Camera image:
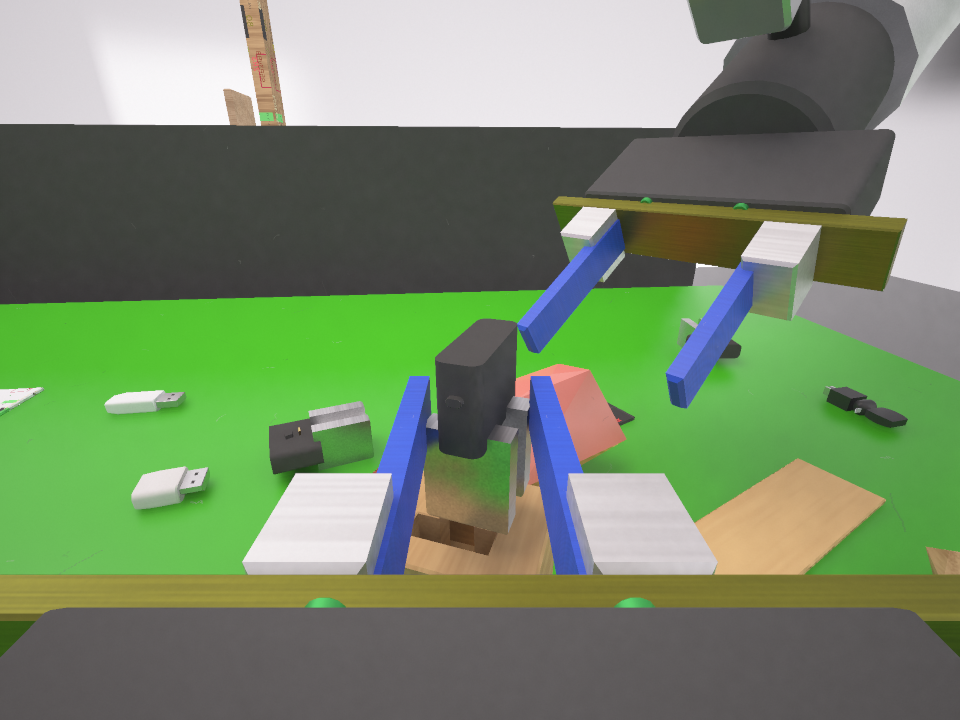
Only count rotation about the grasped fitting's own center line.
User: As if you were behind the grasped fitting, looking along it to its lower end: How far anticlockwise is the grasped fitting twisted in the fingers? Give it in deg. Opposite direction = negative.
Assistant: -20
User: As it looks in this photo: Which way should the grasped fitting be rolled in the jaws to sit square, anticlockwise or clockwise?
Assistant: anticlockwise
